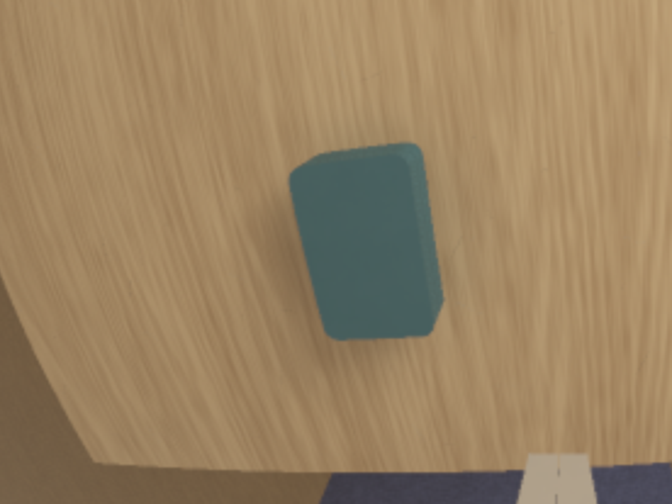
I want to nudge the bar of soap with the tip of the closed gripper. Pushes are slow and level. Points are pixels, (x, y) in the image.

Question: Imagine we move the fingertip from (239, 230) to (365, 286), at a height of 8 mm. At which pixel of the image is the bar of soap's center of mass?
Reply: (369, 244)

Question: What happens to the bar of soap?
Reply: It slides, and turns counterclockwise by about 30° (seen from above).
